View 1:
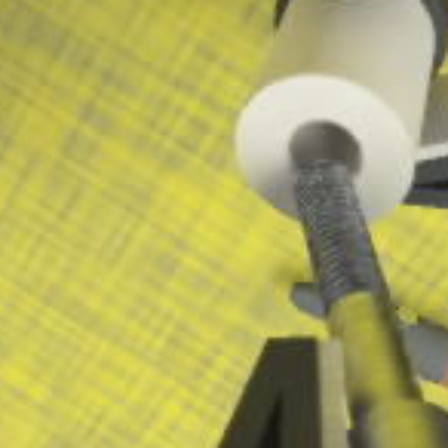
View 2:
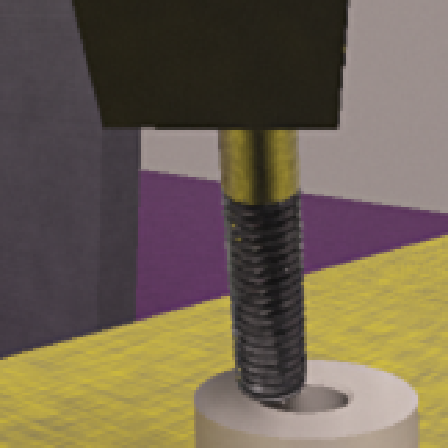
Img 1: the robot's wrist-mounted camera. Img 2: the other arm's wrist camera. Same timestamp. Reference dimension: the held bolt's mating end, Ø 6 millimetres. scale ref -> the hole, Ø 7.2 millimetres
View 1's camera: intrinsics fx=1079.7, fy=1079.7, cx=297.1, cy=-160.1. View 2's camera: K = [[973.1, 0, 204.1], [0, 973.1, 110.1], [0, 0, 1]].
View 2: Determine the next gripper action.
Swing the held bolt's tail end 21° to the far side, pivoting on its tip. Move the held bolt 0.26 cm right. Then slide it straight in.
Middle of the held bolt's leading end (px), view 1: (321, 183)
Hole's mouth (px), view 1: (323, 154)
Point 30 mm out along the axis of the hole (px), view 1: (249, 403)
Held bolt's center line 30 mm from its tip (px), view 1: (396, 439)
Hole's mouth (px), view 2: (304, 394)
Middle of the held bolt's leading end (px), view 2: (271, 380)
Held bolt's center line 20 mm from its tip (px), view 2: (259, 163)
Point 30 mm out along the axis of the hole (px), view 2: (295, 25)
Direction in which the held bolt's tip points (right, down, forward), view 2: [0.07, 0.91, 0.41]
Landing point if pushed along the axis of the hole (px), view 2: (271, 393)
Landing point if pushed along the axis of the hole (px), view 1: (323, 176)
